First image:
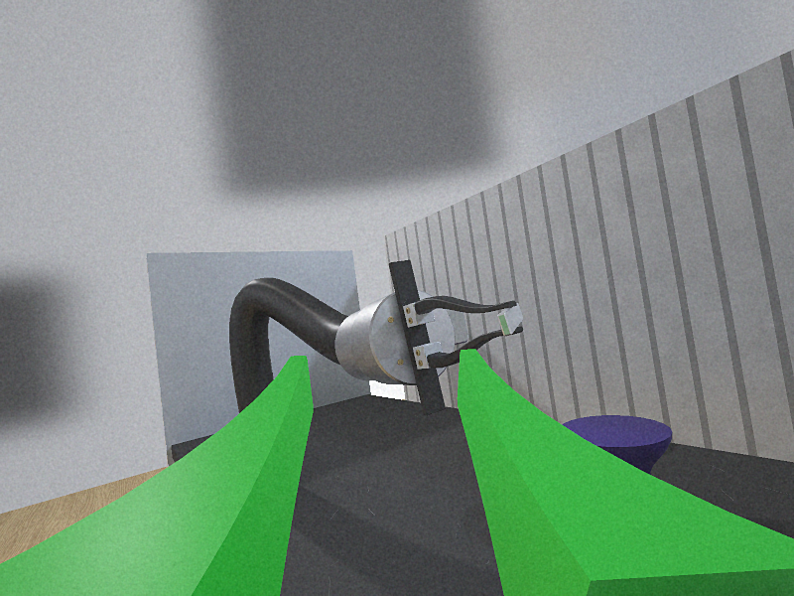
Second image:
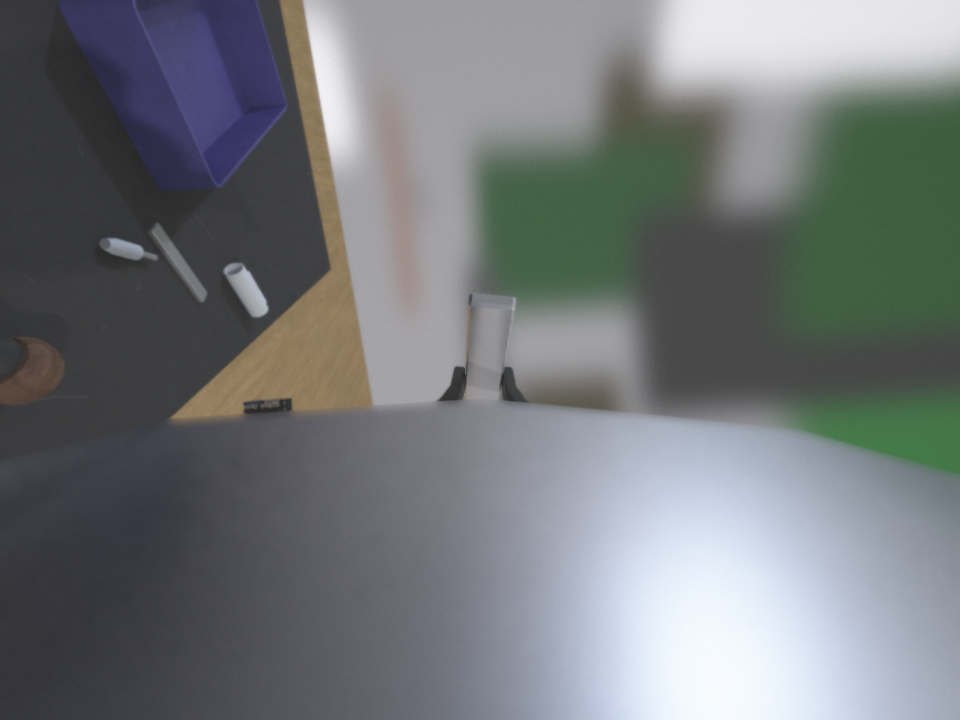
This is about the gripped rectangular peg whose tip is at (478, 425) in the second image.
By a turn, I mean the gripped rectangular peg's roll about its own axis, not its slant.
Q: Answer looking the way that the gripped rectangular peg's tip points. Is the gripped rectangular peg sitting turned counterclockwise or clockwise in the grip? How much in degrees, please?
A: 4° clockwise
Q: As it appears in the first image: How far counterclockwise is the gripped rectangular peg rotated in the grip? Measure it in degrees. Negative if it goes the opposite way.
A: +4
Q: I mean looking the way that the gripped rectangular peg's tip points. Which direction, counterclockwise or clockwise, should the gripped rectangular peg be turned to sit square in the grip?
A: Counterclockwise
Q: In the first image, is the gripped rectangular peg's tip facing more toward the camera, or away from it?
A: Toward
